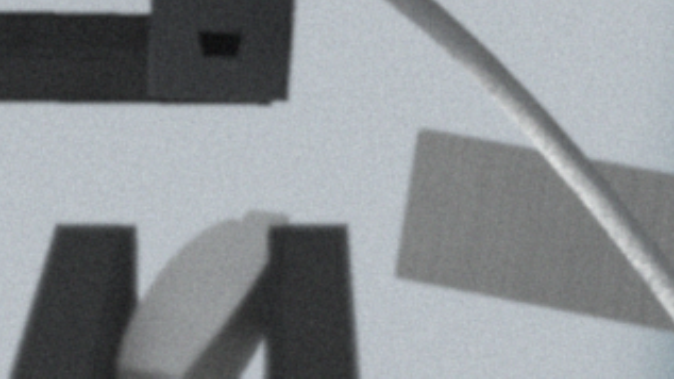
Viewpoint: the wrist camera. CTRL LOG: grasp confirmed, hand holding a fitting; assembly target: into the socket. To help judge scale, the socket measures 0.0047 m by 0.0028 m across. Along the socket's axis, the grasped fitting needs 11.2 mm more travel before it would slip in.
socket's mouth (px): (219, 44)
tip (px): (271, 221)
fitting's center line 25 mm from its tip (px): (180, 352)
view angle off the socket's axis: 25 degrees
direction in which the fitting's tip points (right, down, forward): [0.24, -0.15, 0.96]
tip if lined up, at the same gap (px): (209, 95)
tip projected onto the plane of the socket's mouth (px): (276, 162)
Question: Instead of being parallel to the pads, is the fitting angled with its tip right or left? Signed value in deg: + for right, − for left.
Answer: 16
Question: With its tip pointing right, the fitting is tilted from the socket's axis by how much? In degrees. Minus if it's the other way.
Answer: 14
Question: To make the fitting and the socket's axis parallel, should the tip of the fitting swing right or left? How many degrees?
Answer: left, 14 degrees
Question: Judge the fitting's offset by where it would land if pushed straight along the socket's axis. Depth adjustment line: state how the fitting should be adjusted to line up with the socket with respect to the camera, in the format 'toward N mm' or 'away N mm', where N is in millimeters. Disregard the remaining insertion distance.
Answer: toward 12.1 mm
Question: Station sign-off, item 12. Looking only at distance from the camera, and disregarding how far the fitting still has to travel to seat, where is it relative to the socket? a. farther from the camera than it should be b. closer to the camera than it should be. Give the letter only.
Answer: a
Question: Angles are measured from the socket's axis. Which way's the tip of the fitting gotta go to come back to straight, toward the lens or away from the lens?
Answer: Toward
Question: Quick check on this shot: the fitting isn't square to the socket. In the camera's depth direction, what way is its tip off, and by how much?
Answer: Away from the camera, 5°
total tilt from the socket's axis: 15 degrees
